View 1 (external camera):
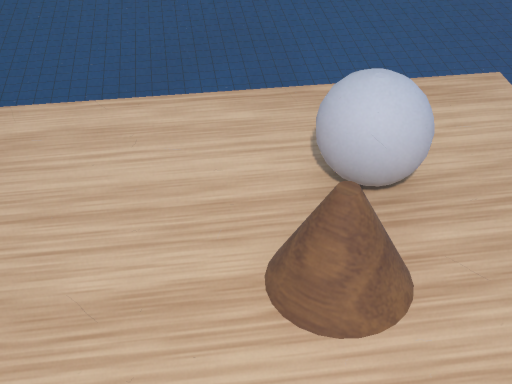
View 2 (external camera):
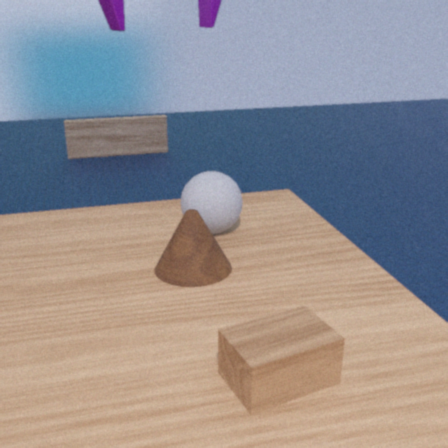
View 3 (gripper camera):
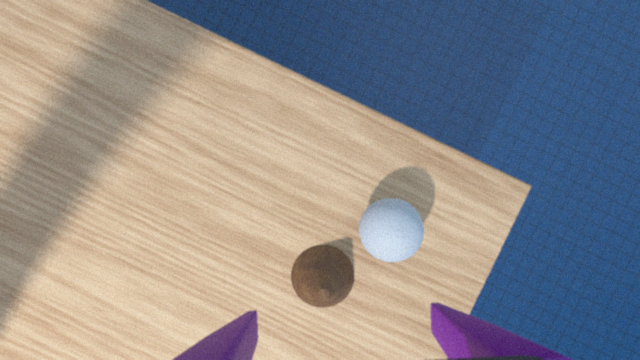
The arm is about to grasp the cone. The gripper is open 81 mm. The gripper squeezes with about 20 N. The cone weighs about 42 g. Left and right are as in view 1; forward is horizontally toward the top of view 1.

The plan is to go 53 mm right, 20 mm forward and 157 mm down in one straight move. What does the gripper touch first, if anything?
Nothing
